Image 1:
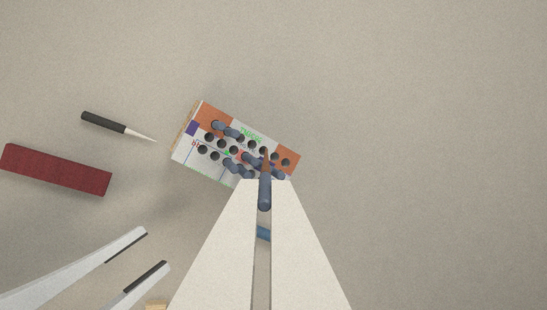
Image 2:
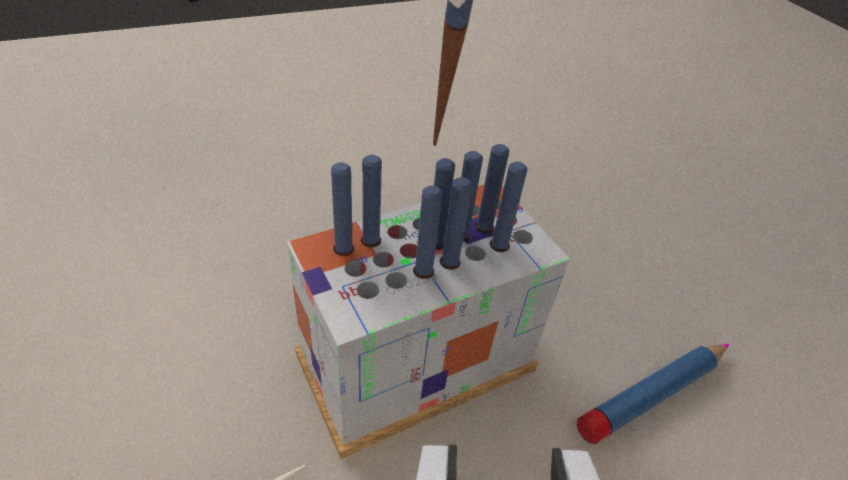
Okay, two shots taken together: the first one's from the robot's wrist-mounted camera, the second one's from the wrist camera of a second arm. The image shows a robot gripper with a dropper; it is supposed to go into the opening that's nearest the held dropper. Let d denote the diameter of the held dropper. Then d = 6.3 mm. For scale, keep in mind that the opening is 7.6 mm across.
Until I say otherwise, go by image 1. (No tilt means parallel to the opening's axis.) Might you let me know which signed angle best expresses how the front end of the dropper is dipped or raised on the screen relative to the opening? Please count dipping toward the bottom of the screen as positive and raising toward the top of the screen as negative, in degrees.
-11°

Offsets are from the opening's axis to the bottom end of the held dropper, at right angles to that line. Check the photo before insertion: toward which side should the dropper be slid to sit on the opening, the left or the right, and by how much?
The left, 2.8 mm

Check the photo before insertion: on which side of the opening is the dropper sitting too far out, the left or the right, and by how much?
The right, 2.8 mm

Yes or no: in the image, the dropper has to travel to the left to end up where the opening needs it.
Yes

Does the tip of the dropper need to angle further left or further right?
Further left

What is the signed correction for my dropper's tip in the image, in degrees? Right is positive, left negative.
-15°
